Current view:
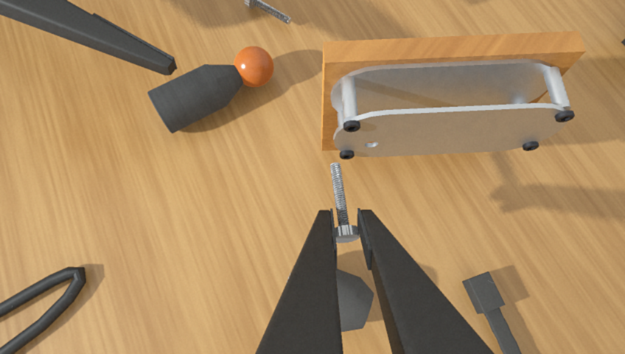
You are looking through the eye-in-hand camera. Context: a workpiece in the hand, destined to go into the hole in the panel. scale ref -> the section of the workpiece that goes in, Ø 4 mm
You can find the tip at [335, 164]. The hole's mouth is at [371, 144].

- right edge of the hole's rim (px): [377, 143]
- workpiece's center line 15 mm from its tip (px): [340, 202]
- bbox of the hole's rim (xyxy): [364, 141, 377, 147]
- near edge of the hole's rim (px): [371, 141]
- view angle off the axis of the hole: 65.5 degrees
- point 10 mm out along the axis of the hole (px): [373, 169]
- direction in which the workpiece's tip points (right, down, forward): [-0.11, -0.89, 0.44]
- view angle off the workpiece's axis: 63.2 degrees
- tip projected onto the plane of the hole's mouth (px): [333, 146]
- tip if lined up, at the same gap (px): [373, 162]
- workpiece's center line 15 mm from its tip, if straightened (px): [338, 203]
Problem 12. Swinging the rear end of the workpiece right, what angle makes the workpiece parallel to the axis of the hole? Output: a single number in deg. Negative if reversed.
-3.8
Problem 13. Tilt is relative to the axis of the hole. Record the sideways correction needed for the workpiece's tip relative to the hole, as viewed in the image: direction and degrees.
Right, 3.8°
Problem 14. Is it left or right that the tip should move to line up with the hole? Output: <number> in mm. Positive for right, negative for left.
13.9
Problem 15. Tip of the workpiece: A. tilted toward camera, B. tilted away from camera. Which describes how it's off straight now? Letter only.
B
